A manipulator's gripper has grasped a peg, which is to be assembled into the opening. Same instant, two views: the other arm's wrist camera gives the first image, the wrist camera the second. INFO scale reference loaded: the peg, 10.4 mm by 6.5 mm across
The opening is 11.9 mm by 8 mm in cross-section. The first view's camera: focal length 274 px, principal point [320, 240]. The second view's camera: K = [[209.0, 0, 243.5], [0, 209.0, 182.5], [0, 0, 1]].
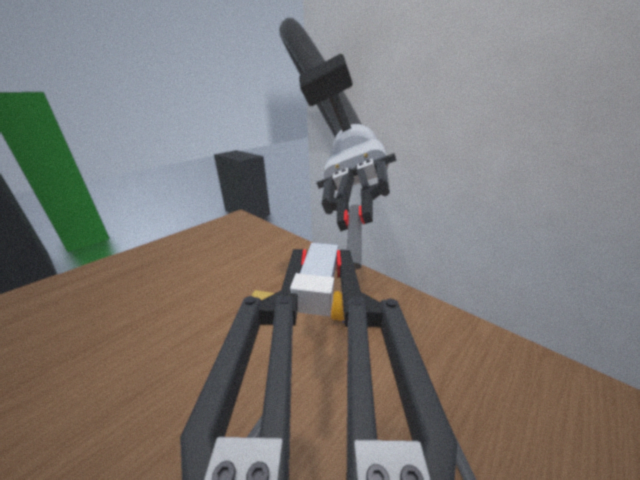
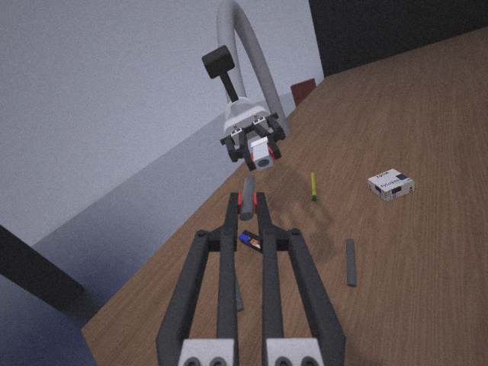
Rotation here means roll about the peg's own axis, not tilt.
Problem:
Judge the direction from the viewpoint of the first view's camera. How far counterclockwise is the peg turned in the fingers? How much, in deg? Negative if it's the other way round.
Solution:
-22.3
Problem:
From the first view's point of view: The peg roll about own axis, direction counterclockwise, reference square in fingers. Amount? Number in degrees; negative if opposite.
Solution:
-22.3
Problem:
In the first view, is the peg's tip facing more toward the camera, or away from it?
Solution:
toward
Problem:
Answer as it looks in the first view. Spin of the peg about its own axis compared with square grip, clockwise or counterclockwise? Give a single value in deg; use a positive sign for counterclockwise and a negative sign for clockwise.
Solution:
-22.3
